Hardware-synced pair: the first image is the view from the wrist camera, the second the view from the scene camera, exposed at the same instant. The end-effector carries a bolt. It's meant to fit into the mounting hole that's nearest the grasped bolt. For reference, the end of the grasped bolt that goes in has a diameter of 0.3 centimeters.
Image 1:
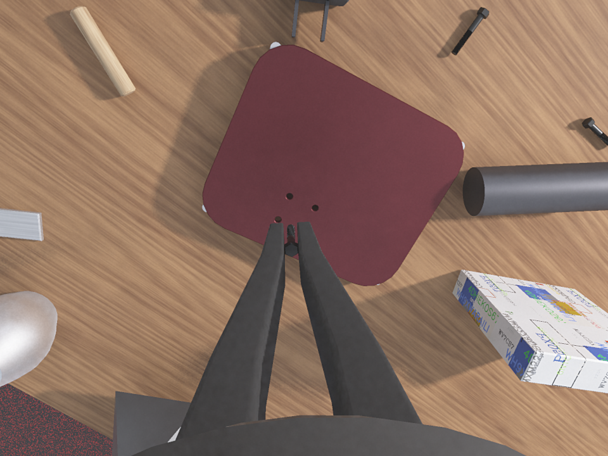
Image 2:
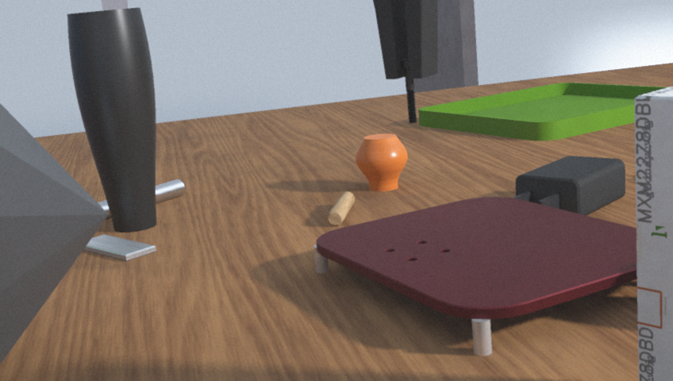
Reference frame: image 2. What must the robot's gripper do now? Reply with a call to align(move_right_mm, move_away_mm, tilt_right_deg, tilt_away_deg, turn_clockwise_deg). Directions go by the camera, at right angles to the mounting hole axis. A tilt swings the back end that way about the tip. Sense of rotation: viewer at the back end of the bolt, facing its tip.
align(0.2, 0.0, 0, 0, 0)
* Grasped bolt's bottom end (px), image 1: (290, 227)
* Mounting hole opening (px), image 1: (289, 196)
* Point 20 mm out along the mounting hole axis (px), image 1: (290, 209)
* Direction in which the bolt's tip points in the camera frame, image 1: [-0.04, -0.36, 0.93]
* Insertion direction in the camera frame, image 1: [-0.05, -0.35, 0.93]
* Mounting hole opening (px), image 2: (421, 242)
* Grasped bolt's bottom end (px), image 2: (412, 122)
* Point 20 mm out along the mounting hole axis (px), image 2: (418, 187)
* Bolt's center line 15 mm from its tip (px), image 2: (409, 78)
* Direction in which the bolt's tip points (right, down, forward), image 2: [0.10, 0.97, 0.22]
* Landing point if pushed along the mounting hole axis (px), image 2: (421, 242)
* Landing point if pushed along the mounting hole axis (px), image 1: (289, 196)
